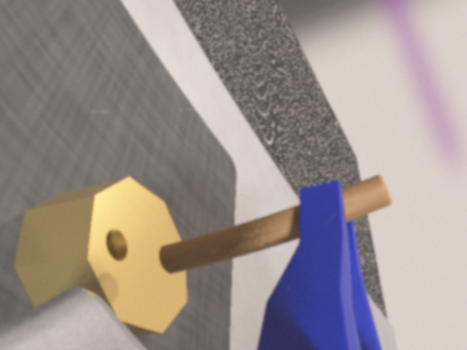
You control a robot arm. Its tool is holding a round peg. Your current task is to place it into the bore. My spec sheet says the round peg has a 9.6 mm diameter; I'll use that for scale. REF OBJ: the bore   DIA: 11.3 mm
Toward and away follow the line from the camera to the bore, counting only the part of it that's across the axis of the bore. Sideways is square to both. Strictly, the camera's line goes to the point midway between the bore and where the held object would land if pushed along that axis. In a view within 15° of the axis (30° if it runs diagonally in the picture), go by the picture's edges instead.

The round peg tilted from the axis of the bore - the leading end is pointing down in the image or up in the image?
down
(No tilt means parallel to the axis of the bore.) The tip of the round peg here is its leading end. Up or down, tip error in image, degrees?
Down 3°
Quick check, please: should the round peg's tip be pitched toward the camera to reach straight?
No
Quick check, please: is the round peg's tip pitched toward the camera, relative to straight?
Yes
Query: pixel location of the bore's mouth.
(117, 244)
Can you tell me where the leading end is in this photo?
(166, 259)
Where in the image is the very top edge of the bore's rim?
(113, 228)
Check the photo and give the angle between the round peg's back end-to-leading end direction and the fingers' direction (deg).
95°
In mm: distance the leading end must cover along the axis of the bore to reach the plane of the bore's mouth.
16.5 mm
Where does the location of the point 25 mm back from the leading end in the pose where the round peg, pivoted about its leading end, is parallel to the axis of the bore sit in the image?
(236, 246)
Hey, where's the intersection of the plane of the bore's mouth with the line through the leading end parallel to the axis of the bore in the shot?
(125, 266)
